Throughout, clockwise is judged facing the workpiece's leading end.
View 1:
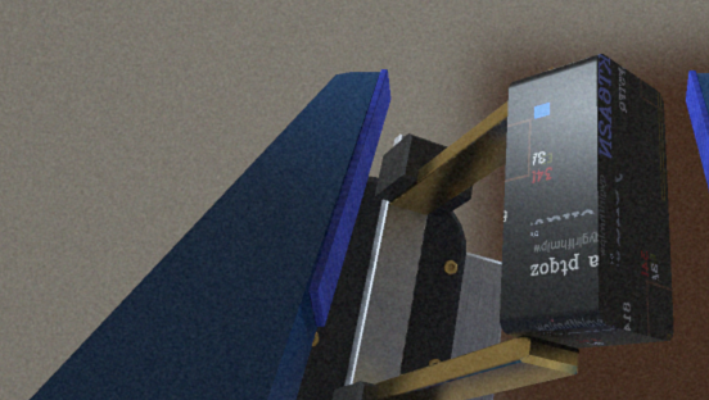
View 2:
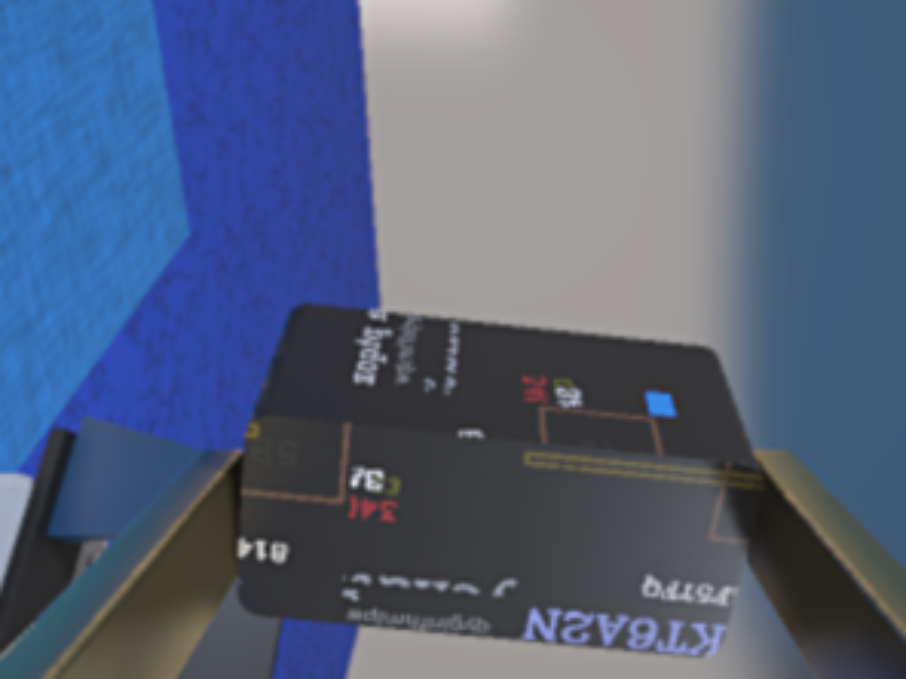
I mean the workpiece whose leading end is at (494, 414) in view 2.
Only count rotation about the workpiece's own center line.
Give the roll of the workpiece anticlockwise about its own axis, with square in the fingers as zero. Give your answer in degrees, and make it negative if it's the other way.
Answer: 7
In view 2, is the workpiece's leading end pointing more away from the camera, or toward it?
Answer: Away
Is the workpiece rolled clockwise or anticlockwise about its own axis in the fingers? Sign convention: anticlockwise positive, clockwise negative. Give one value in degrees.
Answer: 7
